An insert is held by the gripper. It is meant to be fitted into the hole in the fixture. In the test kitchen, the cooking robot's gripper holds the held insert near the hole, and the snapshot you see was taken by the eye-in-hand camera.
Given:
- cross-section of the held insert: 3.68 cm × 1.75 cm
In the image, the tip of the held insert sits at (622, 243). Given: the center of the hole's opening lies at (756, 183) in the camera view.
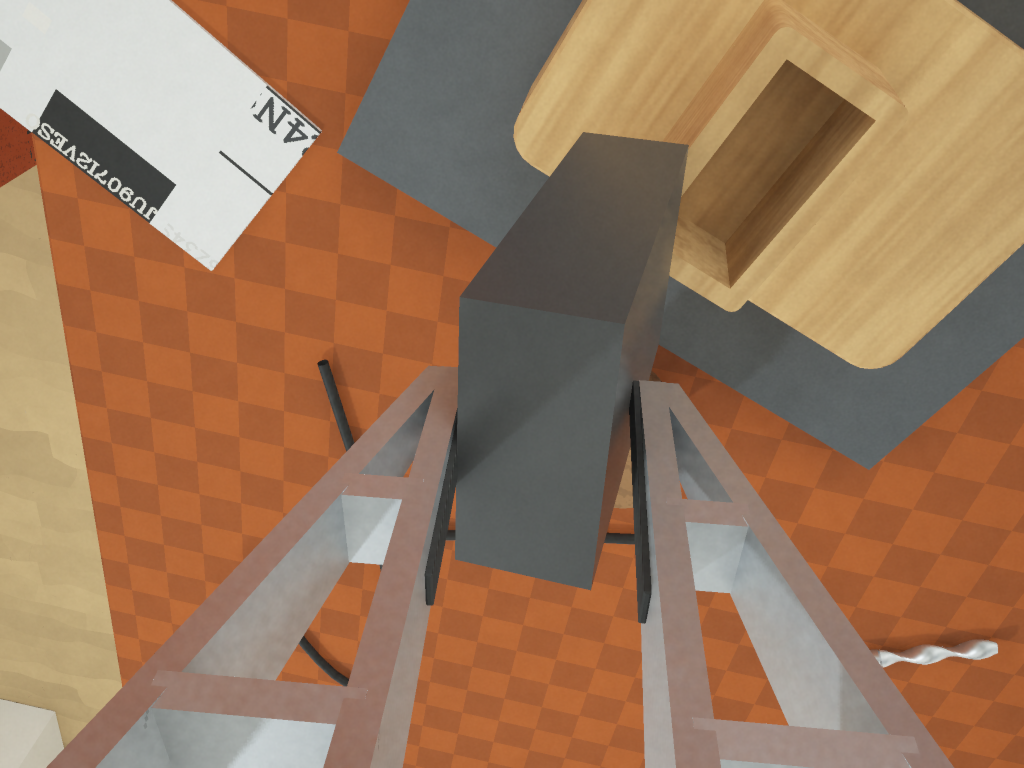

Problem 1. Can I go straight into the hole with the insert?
Not yet. Tilt the insert's tail end 6 degrees right and 5 degrees away from the camera, pivoting on its tip. Roll it 28 degrees clockwise, as seen from its tail end. Move the insert 23.0 mm right and 6.4 mm towards the camera. Then guide it straight in.
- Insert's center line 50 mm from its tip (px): (560, 385)
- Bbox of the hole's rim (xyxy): [649, 59, 876, 288]
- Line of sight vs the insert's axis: 23 degrees
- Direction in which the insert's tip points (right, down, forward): [0.26, -0.50, 0.83]
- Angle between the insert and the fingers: 12 degrees
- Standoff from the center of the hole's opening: 6.6 mm
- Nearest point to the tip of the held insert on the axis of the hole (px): (759, 198)
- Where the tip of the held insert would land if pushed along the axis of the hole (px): (624, 227)
